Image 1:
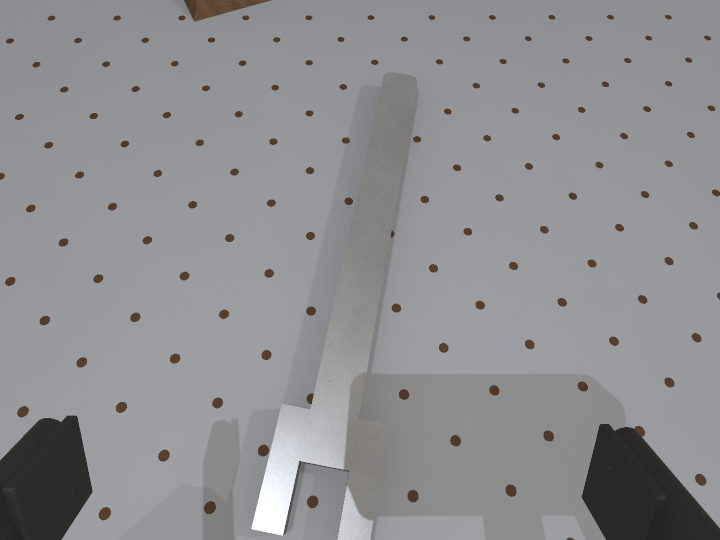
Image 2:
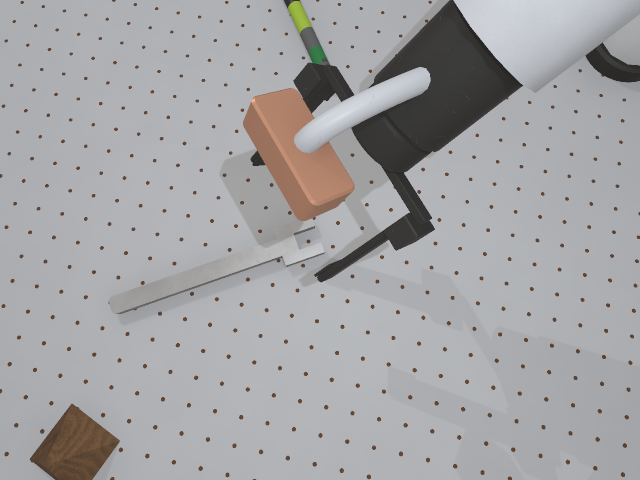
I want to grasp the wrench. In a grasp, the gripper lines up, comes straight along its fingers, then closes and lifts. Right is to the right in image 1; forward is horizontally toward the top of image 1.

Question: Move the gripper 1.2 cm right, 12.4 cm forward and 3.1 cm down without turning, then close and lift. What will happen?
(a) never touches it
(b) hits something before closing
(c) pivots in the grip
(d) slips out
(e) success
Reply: a

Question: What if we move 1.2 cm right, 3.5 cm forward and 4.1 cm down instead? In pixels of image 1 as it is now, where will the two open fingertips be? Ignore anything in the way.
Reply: [215, 343] and [541, 350]
